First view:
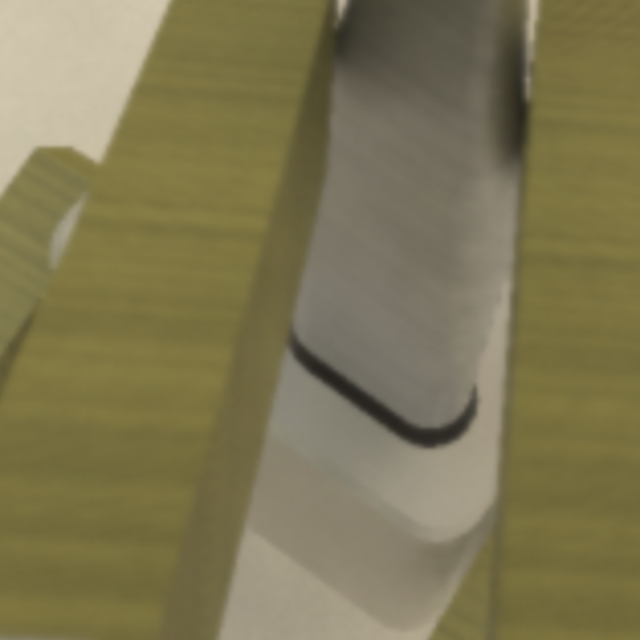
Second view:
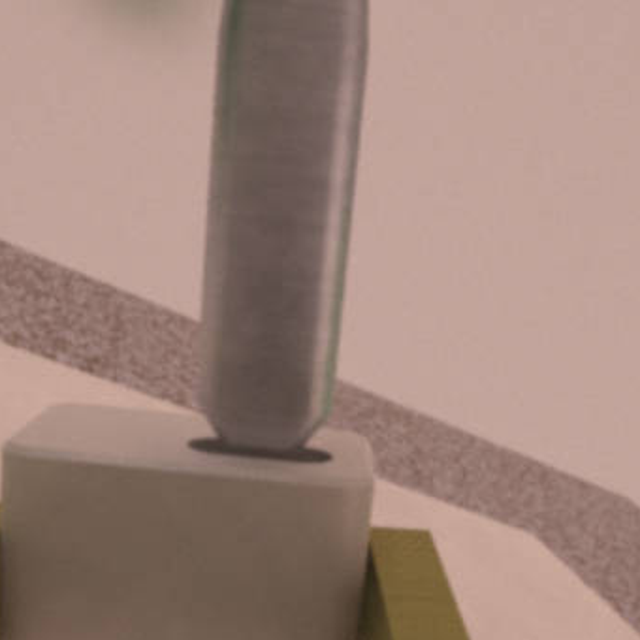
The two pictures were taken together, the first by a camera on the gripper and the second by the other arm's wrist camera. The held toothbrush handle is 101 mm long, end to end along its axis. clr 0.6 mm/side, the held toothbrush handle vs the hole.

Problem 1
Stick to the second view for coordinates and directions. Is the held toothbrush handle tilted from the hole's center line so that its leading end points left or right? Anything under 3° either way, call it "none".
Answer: none

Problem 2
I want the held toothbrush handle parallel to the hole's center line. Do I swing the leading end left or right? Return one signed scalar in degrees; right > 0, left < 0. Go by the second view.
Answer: 0

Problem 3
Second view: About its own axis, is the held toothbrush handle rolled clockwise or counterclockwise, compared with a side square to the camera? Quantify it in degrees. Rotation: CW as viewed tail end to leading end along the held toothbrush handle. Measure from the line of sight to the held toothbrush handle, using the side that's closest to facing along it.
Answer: 3° clockwise

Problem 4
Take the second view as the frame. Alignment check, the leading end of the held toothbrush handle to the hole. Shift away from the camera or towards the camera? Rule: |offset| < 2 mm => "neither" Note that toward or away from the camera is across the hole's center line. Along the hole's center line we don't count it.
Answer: neither

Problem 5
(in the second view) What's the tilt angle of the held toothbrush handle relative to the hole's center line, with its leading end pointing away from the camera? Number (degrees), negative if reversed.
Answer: 0

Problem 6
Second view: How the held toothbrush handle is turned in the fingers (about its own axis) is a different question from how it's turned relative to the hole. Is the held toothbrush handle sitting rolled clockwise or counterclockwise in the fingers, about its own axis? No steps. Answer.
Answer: Clockwise
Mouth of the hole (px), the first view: (382,366)
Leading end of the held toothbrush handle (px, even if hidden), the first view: (378,369)
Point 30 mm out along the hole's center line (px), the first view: (409,226)
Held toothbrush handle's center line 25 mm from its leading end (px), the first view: (398,255)
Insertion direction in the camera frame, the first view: [-0.19, 0.46, 0.87]
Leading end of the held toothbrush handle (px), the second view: (261,444)
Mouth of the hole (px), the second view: (260,450)
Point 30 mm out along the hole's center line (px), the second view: (286,142)
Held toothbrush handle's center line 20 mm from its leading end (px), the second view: (277,243)
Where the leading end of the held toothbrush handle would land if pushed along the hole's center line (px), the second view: (260,451)
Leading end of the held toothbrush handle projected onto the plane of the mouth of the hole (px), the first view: (378,372)
